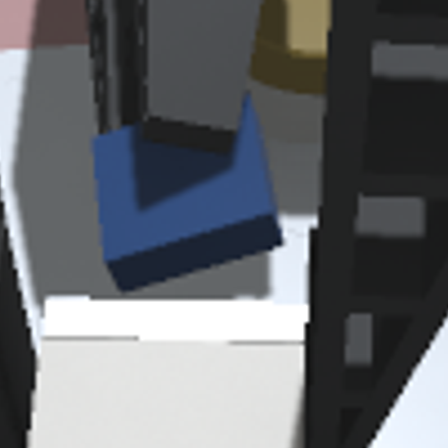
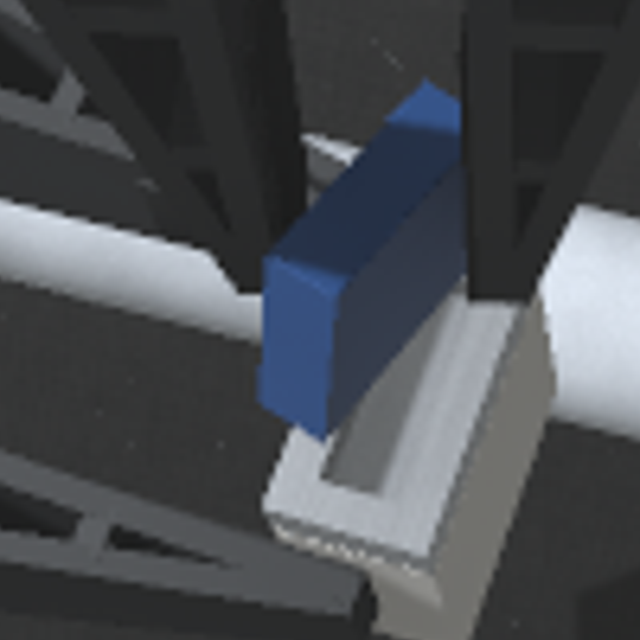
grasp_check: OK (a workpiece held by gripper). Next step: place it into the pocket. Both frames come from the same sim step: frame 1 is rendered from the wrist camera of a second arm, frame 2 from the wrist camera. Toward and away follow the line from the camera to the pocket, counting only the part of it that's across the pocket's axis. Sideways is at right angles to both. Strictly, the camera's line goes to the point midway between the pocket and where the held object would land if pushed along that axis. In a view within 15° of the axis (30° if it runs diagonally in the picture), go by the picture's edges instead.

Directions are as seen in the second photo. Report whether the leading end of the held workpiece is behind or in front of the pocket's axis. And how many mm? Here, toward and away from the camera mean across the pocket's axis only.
0 mm
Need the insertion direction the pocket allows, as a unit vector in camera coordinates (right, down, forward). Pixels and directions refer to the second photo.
[-0.02, 0.43, 0.90]
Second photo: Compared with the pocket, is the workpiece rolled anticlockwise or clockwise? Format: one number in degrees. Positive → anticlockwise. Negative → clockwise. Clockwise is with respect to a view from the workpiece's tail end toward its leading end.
-14
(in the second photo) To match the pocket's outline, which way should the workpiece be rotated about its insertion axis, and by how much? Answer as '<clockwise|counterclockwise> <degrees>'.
counterclockwise 14
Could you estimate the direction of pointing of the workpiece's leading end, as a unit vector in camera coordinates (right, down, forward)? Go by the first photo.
[0.21, 0.83, -0.51]
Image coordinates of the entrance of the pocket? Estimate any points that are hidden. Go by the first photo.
(178, 335)
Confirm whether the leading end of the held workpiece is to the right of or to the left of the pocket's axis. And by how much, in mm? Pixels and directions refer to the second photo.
2 mm left
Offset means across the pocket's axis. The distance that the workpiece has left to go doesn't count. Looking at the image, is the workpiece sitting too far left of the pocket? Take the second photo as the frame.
Yes
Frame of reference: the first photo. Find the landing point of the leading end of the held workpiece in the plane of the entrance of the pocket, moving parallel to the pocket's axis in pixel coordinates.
(188, 330)
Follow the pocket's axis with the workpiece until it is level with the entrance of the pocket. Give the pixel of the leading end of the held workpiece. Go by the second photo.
(381, 389)
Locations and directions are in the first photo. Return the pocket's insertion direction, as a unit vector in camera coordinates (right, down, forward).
[0.02, 0.91, -0.40]
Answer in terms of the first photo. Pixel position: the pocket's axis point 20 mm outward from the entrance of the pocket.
(188, 215)
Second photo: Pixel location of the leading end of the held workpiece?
(364, 338)
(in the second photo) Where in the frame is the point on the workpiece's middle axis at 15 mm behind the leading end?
(373, 252)
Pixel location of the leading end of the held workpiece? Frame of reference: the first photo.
(194, 254)
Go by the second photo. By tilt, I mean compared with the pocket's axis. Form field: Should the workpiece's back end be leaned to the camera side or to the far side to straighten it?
The back end should be leaned 3° to the camera side.
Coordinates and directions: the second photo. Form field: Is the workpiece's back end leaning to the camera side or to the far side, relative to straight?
The back end leans 3° to the far side.
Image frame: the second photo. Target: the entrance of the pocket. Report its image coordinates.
(400, 380)
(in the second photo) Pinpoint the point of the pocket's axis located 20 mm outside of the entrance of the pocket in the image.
(372, 295)
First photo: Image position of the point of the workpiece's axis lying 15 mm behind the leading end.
(183, 179)
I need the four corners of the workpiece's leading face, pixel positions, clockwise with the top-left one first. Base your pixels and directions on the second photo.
(403, 237), (465, 275), (323, 446), (259, 404)
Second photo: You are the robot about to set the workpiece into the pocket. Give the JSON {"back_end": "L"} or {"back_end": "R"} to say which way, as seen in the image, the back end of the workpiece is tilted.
{"back_end": "R"}
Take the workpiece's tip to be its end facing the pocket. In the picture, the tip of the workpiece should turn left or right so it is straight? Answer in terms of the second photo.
right
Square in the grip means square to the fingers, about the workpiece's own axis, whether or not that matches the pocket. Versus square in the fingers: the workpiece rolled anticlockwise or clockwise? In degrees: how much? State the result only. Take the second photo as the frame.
30° clockwise
